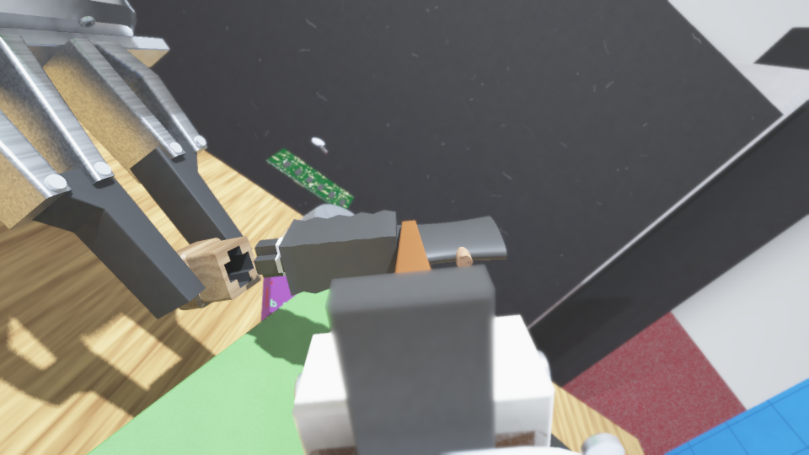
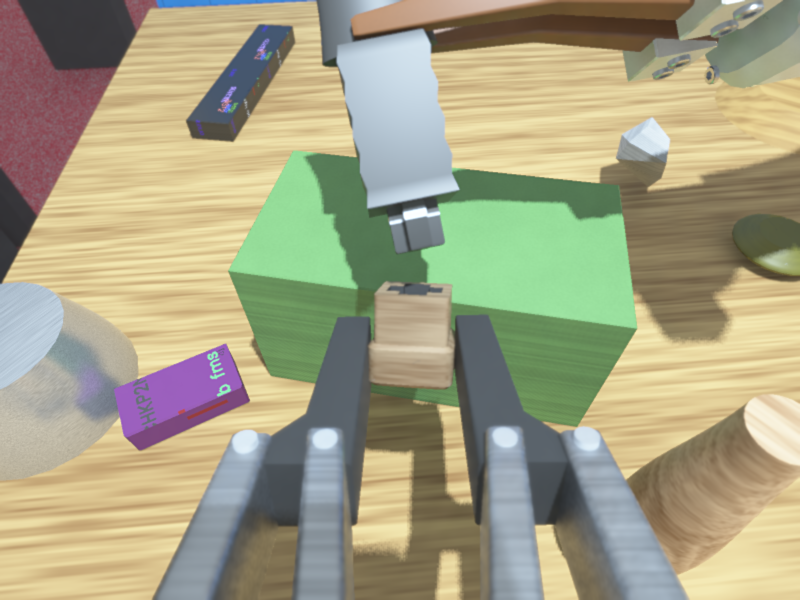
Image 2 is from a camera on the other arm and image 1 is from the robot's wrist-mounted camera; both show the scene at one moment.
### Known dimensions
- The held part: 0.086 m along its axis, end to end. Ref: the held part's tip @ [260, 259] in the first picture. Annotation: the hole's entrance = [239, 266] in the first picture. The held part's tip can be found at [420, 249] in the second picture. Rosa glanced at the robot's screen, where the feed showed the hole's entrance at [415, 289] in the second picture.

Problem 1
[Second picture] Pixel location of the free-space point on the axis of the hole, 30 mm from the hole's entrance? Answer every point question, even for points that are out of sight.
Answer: [417, 173]
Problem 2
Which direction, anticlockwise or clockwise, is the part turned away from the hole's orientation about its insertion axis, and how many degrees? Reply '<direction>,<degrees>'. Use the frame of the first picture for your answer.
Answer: anticlockwise,11
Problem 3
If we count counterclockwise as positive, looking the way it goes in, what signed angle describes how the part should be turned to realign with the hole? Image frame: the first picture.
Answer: -11°
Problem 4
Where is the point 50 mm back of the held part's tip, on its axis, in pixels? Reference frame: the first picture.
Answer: [397, 245]
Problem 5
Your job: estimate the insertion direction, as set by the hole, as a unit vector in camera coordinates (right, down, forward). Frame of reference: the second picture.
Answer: [-0.01, 0.97, 0.22]
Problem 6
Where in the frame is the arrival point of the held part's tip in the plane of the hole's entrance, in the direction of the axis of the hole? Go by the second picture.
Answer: [419, 290]
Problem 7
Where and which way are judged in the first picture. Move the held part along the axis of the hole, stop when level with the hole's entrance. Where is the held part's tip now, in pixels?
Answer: [236, 263]
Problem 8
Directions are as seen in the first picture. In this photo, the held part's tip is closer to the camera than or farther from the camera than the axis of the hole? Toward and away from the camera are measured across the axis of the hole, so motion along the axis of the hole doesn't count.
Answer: closer
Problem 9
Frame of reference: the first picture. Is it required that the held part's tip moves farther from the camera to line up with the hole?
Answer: yes
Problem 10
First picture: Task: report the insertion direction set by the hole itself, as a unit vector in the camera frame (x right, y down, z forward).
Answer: [-0.94, 0.17, 0.28]
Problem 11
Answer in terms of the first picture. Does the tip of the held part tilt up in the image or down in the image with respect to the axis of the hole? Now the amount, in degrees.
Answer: up, 4°
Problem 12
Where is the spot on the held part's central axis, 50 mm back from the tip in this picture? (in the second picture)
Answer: [380, 55]
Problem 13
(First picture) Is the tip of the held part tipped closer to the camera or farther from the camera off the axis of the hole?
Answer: closer
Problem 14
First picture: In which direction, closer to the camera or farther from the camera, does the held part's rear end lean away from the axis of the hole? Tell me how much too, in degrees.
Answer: farther, 15°
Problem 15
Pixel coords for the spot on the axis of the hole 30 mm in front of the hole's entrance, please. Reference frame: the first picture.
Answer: [309, 254]
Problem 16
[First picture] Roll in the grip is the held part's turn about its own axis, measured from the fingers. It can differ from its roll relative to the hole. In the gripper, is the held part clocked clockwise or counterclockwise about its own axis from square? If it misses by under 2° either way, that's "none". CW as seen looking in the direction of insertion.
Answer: none
